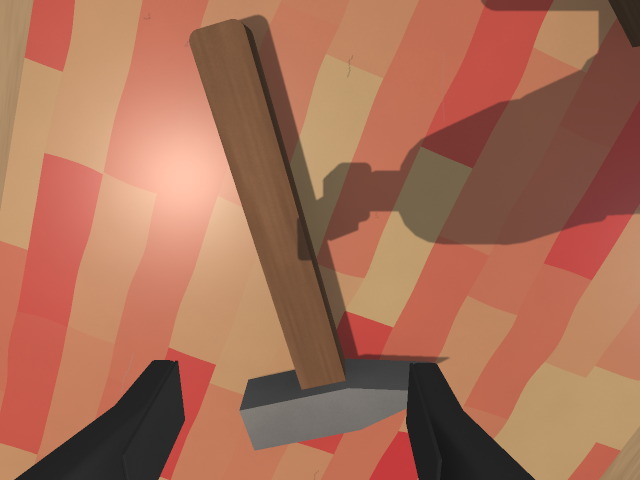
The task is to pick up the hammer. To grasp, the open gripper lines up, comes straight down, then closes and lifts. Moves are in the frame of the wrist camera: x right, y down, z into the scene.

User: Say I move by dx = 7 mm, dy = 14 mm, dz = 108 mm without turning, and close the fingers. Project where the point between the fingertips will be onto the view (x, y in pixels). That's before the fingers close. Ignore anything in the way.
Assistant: [319, 349]

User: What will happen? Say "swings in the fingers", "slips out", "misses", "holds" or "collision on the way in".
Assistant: holds

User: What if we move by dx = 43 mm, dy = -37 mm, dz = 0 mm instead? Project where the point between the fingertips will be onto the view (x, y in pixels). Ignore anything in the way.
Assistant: [450, 256]

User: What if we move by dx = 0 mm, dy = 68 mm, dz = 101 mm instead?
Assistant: [305, 458]
